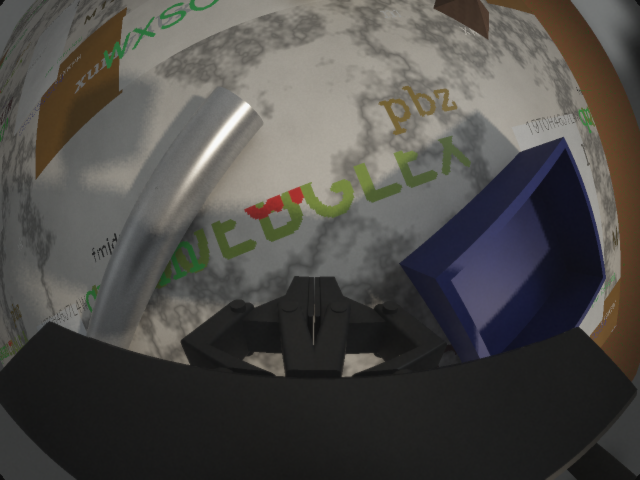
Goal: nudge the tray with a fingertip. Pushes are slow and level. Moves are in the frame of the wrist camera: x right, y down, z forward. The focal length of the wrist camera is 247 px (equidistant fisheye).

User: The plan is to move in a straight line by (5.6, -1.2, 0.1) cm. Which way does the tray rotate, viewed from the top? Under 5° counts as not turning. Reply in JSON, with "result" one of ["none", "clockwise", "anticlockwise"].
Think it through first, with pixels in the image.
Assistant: The push goes from (314, 291) to (450, 258).
In the image, it goes mostly right.
The center of mass is at (524, 272). Projected to the push's height, it's at (516, 270).
The push's line passes above the center of mass.
Pushing right, above the center of mass, turns it clockwise.
Answer: {"result": "clockwise"}
